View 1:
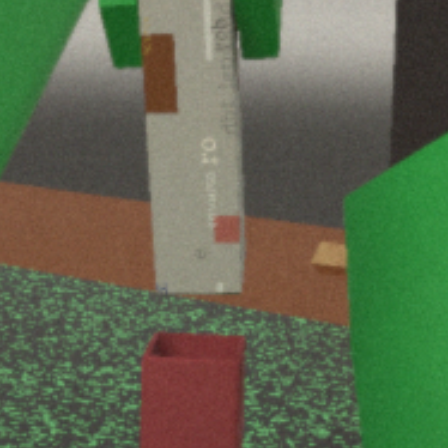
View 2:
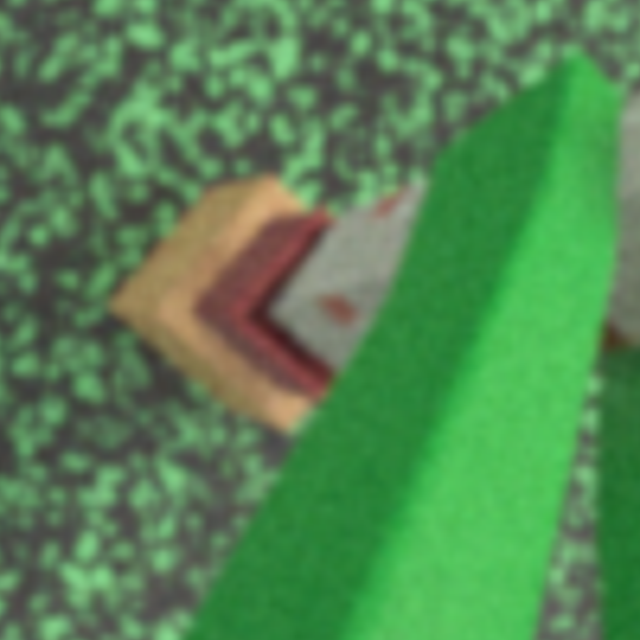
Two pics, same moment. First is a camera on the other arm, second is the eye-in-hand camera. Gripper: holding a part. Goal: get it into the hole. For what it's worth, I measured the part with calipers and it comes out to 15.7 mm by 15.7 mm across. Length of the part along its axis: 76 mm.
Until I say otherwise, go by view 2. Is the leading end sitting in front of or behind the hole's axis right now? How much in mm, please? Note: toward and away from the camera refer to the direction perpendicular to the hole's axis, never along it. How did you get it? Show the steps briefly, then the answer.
View 2: leading end at [353, 306], hole at [328, 308]
View 1: leading end at [202, 277], hole at [195, 346]
Let g be the gap along the axis, d the offset away from view 2's camera, and s the offset downward in view 2
s ≈ -0.6 mm
In view 2 it looks 3.0 mm out along the axis: 0.27 g + 0.96 d + 0.01 s = 3.0
In view 1 it looks 12.8 mm out along the axis: 0.96 g - 0.14 d + 0.23 s = 12.8
Solving: g = 13.4 mm, d = -0.6 mm
=> in front, 0.6 mm
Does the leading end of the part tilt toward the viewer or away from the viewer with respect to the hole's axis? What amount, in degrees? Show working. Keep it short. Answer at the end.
Leading end at [353, 306]
50 mm back along its center line: [610, 228]
If it were straight, that would be at [513, 319]
The difference has a component of 96.0 px away from the viewer
At about 10.09 px/mm, that's 96.0 / 10.09 = 9.5 mm
Its rear end leans asin(9.5 / 50) = 11° that way, so its leading end points toward the viewer
=> toward, 11°
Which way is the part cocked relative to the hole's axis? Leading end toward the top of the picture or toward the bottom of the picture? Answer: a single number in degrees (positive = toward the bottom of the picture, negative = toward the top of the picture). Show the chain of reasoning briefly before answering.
Leading end at [353, 306]
50 mm back along its center line: [610, 228]
If it were straight, that would be at [513, 319]
The difference has a component of 101.6 px toward the top of the picture
At about 11.01 px/mm, that's 101.6 / 11.01 = 9.2 mm
Its rear end leans asin(9.2 / 50) = 11° that way, so its leading end points toward the bottom of the picture
=> +11
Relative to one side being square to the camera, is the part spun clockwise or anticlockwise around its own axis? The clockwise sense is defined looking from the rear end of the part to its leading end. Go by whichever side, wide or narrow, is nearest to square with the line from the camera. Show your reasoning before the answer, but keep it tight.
Across its leading end, its midline runs from [311, 267] to [395, 344]
Square to the camera, that would run from [336, 249] to [371, 363]
So it's rolled about 35° anticlockwise
=> anticlockwise
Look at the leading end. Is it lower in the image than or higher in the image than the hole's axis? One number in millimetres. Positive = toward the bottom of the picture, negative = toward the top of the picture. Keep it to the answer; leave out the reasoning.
-0.6
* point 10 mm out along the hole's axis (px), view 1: [197, 294]
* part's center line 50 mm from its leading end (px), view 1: [190, 26]
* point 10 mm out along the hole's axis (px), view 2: [350, 311]
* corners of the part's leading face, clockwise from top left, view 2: [342, 223], [425, 300], [365, 389], [278, 312]
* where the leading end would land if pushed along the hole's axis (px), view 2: [323, 303]
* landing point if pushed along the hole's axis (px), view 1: [200, 346]
